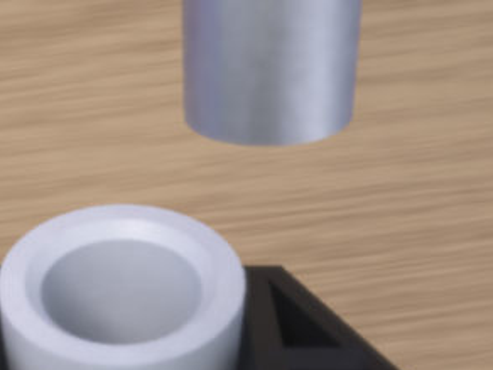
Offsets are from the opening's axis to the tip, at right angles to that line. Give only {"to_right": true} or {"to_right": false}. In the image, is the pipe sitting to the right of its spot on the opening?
{"to_right": true}
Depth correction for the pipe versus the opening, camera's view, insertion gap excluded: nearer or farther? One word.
nearer
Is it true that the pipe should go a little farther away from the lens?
No
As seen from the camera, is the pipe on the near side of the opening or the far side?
far
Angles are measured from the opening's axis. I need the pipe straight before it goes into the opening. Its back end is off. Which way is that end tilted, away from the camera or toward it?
Away from the camera.
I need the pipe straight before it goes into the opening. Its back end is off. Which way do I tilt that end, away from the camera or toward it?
Toward the camera.
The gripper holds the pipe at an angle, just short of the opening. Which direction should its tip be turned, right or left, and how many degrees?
Left, 3 degrees
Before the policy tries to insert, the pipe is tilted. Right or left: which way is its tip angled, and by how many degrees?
Right, 3 degrees
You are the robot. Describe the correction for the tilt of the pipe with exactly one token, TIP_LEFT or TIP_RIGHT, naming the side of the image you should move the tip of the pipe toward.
TIP_LEFT
